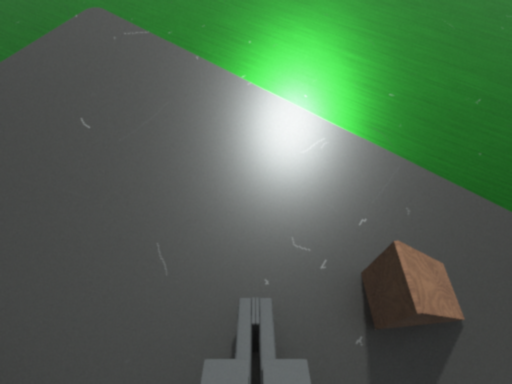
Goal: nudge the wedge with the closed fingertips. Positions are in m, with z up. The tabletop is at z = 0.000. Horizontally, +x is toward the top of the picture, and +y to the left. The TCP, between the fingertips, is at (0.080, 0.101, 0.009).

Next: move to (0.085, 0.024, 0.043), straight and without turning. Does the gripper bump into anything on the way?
Yes
